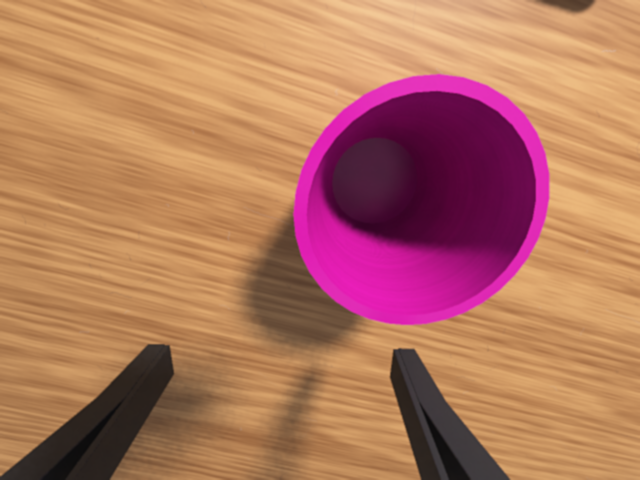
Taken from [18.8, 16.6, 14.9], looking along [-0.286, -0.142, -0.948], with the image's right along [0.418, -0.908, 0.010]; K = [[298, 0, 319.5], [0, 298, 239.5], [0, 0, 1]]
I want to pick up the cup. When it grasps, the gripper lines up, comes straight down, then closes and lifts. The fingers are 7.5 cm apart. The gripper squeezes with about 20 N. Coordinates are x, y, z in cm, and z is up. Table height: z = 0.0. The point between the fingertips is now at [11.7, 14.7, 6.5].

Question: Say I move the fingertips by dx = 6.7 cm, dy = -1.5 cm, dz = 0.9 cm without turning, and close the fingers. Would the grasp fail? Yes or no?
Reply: Yes

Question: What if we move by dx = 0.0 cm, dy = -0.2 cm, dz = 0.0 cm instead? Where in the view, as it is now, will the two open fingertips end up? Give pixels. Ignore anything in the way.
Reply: [179, 361] and [396, 364]

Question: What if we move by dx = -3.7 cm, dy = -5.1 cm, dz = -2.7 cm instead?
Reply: [279, 412] and [432, 414]

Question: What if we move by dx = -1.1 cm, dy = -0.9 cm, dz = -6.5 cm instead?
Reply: [236, 299] and [369, 302]

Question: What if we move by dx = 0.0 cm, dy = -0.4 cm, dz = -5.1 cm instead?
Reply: [226, 291] and [373, 294]

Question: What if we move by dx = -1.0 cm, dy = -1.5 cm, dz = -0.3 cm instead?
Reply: [207, 386] and [410, 389]

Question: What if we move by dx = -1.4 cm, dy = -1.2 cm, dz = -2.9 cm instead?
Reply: [220, 346] and [385, 349]

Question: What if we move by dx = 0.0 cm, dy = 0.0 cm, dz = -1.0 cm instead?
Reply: [184, 340] and [384, 344]
